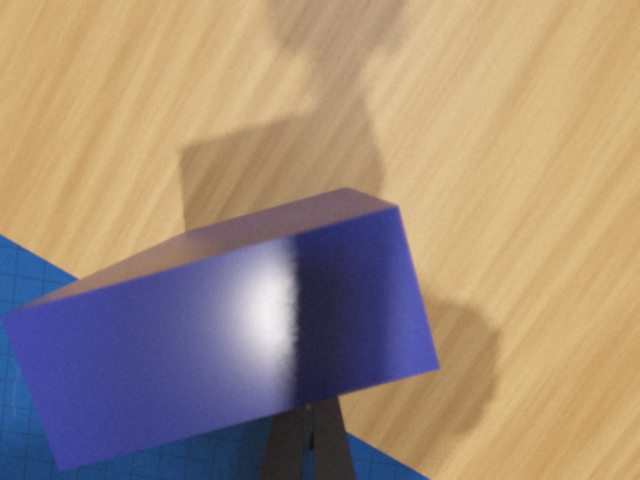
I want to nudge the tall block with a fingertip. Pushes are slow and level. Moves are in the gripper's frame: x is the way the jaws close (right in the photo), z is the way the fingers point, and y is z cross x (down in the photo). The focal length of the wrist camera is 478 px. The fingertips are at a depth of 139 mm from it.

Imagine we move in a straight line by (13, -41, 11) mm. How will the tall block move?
It slides, and turns counterclockwise by about 20° (seen from above).
